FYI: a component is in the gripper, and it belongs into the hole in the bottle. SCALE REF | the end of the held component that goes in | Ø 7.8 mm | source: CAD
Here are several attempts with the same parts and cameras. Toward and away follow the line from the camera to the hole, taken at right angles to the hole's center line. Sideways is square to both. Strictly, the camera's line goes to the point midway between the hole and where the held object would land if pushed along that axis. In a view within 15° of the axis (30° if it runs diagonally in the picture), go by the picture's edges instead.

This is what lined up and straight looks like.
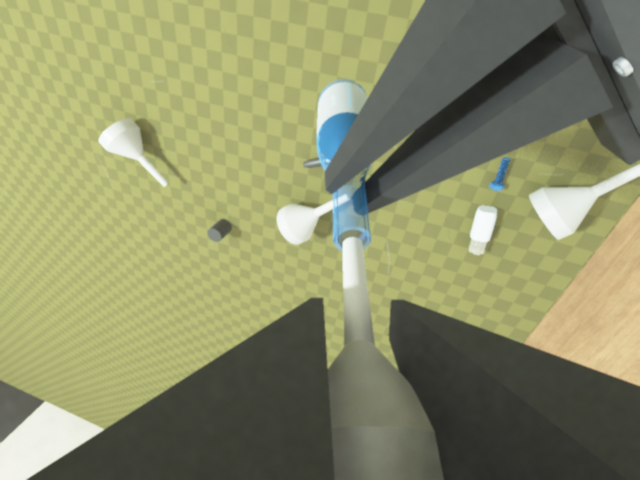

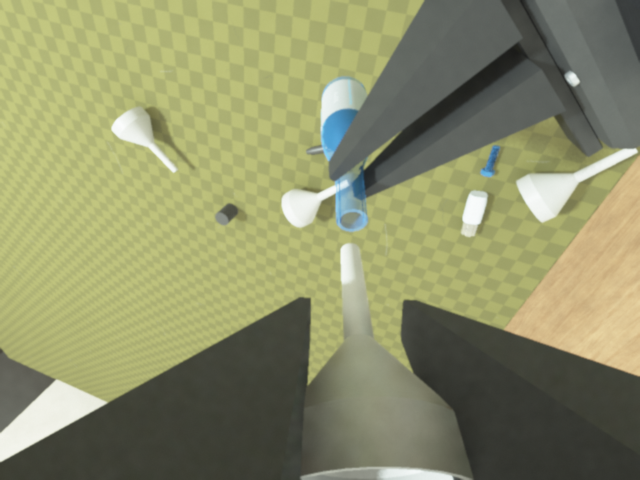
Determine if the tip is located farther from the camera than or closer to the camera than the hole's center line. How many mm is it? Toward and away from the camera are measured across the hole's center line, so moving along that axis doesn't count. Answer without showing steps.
Closer, 8.4 mm
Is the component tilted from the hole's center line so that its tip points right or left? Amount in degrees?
Left, 2°
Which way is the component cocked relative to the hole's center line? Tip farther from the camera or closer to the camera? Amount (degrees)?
Farther, 10°
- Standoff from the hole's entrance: 22.3 mm

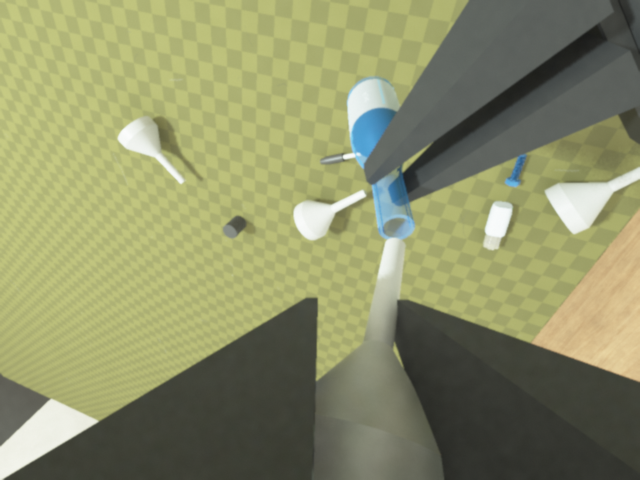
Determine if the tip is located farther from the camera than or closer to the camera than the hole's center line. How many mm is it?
Closer, 2.6 mm
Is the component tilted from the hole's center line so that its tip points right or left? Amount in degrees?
Right, 14°
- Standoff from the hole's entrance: 10.1 mm

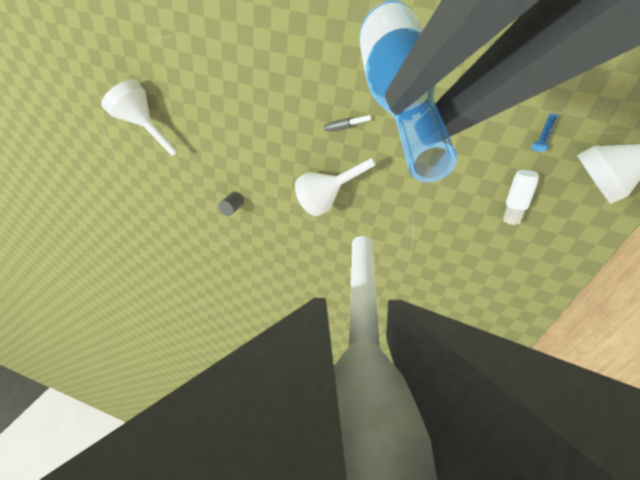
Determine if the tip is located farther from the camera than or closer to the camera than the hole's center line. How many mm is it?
Farther, 23.1 mm
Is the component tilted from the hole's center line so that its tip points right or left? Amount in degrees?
Right, 3°
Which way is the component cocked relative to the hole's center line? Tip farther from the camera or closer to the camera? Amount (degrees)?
Farther, 1°
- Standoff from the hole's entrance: 2.3 mm

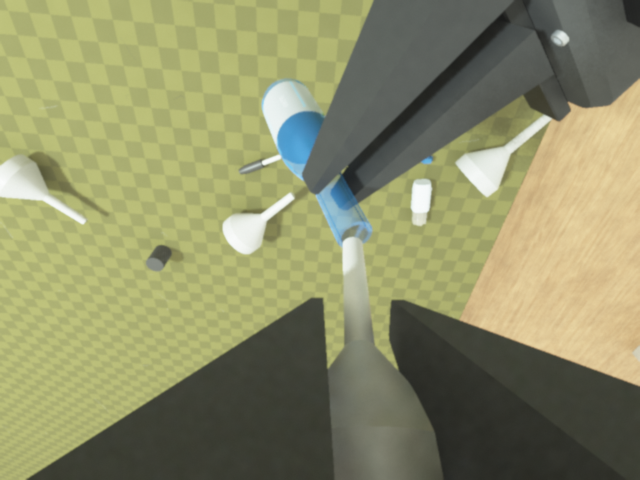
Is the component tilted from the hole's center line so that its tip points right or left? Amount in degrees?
Right, 16°
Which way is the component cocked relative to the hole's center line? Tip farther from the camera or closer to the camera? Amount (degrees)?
Farther, 7°
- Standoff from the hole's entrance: 2.9 mm
